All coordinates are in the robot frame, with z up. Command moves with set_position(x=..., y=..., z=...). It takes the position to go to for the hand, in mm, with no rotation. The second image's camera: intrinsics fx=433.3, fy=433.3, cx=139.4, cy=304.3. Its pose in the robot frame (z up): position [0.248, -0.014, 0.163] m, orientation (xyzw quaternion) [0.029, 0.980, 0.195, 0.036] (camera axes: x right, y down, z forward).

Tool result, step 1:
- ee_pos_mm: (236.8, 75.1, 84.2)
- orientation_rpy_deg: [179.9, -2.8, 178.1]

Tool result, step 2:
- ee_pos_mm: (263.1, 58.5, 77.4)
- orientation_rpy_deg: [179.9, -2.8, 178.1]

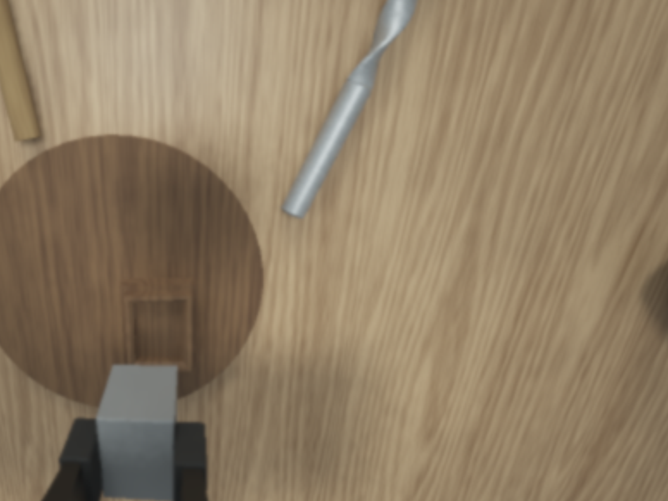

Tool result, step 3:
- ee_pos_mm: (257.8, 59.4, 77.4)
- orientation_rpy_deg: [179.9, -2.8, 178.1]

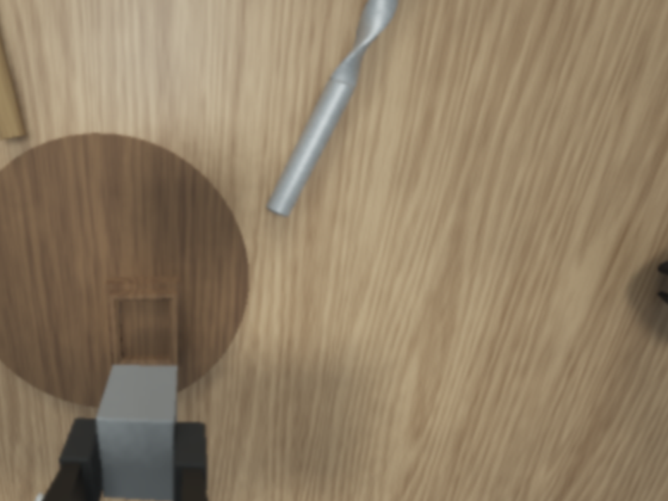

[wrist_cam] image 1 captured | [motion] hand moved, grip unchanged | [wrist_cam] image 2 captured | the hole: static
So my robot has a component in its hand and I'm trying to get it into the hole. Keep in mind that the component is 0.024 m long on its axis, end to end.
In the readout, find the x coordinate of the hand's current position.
257.8
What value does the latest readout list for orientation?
[179.9, -2.8, 178.1]
